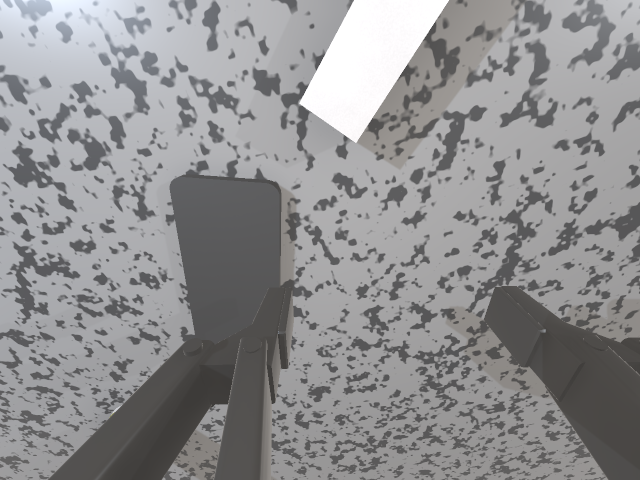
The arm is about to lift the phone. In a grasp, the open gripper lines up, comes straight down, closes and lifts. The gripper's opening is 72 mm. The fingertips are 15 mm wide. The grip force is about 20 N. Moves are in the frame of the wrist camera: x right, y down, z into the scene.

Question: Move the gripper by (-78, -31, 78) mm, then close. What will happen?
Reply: A finger hits the phone on the way in.
